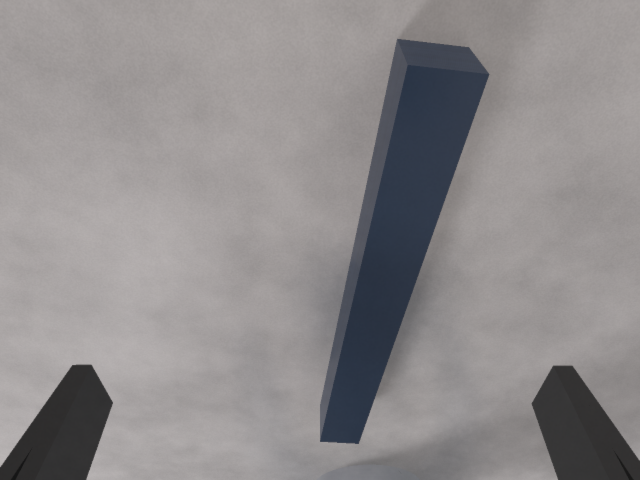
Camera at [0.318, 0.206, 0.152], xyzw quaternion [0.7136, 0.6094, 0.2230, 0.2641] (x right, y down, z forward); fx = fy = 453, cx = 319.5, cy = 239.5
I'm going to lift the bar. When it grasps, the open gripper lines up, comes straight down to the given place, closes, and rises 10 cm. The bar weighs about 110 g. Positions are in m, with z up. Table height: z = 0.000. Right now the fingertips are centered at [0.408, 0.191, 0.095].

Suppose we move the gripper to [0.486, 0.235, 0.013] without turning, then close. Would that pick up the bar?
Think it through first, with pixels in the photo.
Open fingertips: [334, 310] and [548, 310]
Their height above the table: 0.013 m
Way in: clear.
The fingers overlap it by 0.011 m from their tips.
Width at the pads: 0.023 m
Once gripped, the pads press on it head-on.
Weight: about 110 g
Center of mass: [372, 303], 0.003 m horizontally from the middle of where it's gripped
The pads can hold that.
Answer: Yes.
